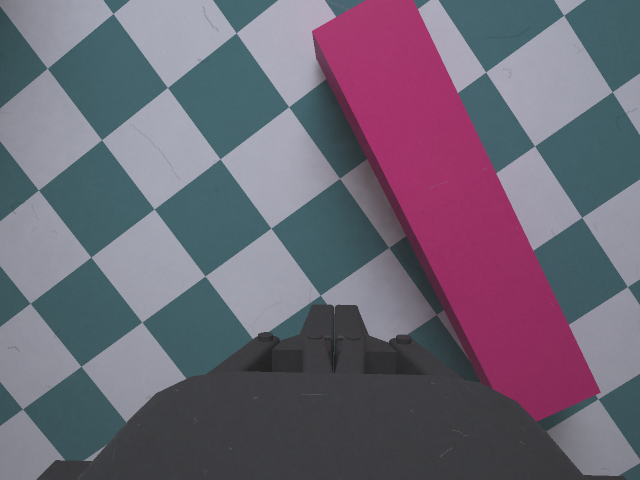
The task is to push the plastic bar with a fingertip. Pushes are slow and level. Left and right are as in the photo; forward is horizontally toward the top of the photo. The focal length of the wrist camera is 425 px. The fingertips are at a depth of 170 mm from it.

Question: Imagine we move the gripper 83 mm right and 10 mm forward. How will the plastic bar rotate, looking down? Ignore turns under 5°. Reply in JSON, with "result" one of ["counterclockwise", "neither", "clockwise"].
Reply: {"result": "counterclockwise"}

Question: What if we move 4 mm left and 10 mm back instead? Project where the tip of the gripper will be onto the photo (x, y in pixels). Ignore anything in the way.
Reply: (324, 349)

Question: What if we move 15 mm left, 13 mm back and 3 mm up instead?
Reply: (296, 359)

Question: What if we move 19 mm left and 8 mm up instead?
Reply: (285, 332)
